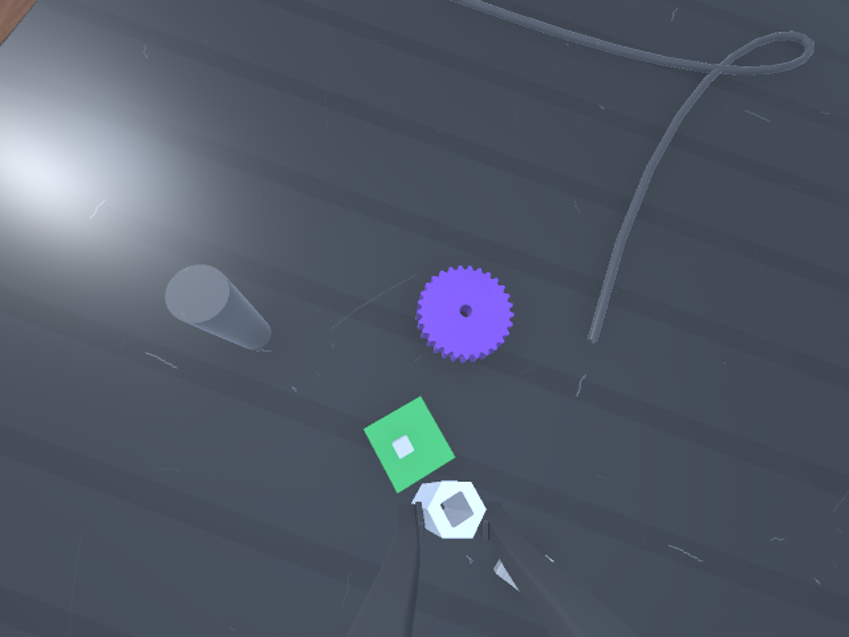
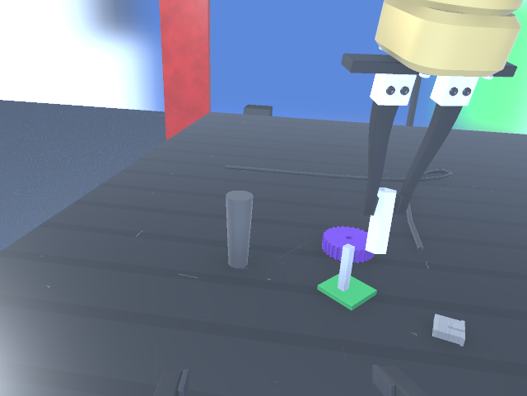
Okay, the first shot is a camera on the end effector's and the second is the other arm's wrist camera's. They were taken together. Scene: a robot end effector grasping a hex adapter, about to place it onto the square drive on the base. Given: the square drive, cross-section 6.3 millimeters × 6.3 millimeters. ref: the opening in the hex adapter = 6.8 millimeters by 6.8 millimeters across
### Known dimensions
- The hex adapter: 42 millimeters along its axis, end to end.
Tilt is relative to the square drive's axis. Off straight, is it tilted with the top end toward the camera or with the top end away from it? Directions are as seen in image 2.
Top away
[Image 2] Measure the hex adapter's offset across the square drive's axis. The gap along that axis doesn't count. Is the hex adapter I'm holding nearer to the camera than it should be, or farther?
It's nearer than it should be.
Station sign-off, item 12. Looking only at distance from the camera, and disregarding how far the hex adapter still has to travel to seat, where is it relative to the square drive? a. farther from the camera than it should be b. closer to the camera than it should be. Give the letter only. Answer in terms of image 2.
b
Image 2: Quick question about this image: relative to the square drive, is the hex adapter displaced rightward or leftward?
It's displaced rightward.
